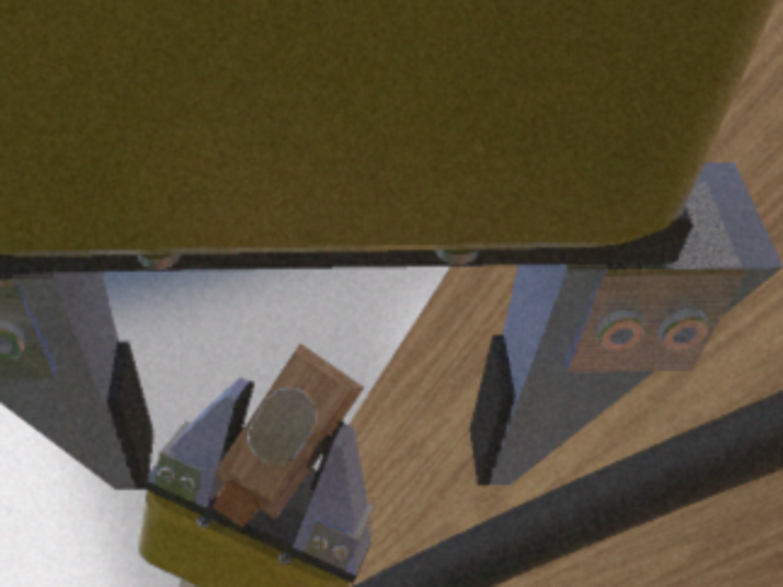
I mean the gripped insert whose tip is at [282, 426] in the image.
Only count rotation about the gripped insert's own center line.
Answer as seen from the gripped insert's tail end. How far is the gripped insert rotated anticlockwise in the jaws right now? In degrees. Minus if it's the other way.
10
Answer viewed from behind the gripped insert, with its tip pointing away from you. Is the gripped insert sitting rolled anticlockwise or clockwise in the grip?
anticlockwise
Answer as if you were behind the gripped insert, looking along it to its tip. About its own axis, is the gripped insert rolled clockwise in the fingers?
no
